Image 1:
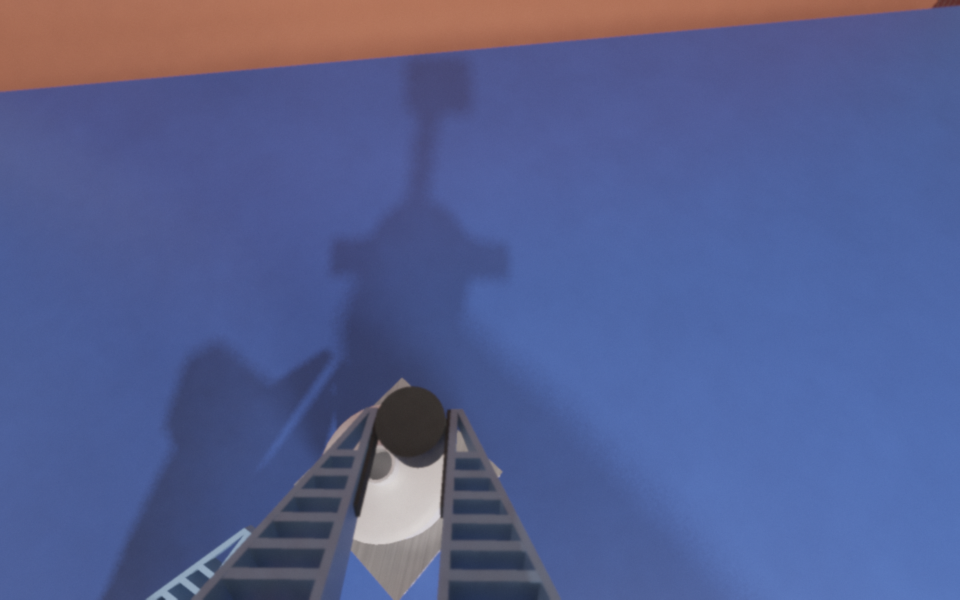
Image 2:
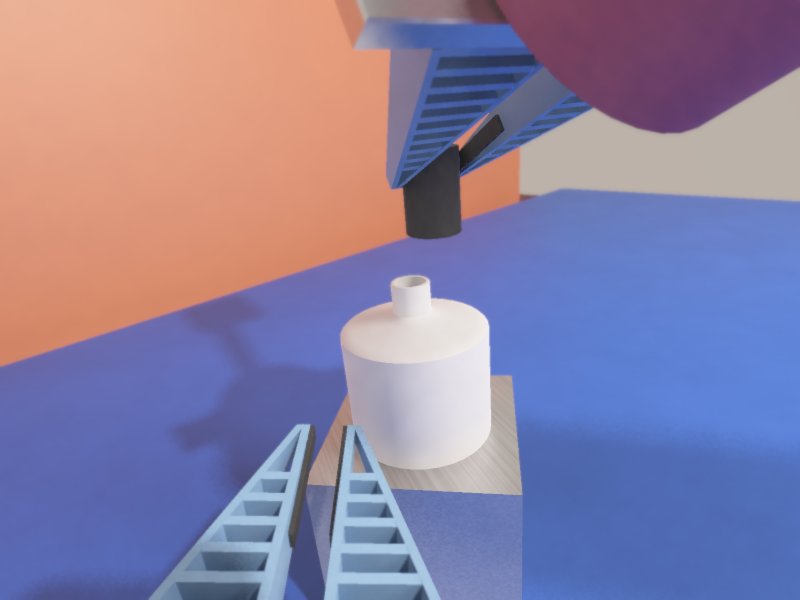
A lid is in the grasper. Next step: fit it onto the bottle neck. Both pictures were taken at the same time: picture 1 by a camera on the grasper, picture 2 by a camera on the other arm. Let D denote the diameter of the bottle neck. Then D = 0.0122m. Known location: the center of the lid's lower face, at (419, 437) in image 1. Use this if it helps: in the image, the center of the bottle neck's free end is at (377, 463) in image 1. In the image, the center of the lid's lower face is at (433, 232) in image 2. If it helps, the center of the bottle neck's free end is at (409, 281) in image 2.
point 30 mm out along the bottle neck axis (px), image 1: (356, 450)
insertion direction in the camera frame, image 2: [0.09, 0.92, 0.37]
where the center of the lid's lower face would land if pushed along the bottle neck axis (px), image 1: (423, 443)
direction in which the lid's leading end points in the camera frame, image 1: [-0.03, 0.45, 0.89]
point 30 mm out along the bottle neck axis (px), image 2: (401, 184)
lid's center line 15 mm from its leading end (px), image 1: (415, 428)
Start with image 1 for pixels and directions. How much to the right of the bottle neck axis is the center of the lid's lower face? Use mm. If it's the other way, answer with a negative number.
15
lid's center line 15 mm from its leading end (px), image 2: (431, 186)
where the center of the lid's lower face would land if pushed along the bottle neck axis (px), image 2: (436, 266)
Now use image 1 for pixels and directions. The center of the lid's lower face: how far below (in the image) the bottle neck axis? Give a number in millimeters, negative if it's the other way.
-7
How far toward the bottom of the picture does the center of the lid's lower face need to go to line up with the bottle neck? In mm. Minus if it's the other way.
7
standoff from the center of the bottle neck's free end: 12 mm
